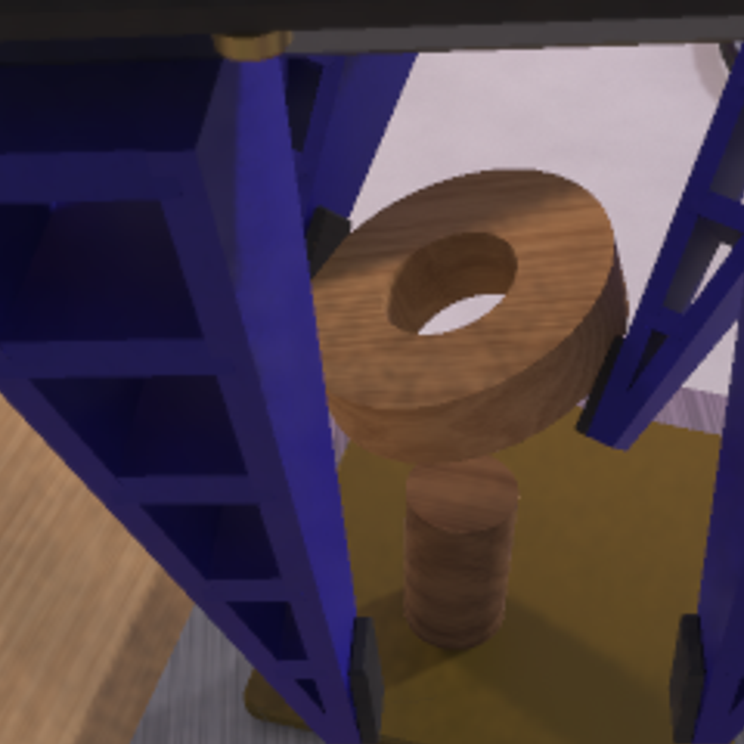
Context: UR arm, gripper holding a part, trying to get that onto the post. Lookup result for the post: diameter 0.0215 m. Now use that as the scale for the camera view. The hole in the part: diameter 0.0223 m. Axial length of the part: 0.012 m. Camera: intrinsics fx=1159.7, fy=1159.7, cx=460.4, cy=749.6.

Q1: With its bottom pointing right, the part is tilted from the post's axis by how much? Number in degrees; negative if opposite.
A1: 20
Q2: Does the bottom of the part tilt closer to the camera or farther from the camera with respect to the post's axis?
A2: farther
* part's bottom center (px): [472, 342]
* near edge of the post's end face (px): [459, 532]
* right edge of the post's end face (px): [518, 493]
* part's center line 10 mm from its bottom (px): [453, 294]
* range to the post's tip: 22.5 cm
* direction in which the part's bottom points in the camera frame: [0.31, 0.47, 0.82]
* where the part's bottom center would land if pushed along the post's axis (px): [462, 489]
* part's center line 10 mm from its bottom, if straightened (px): [476, 290]
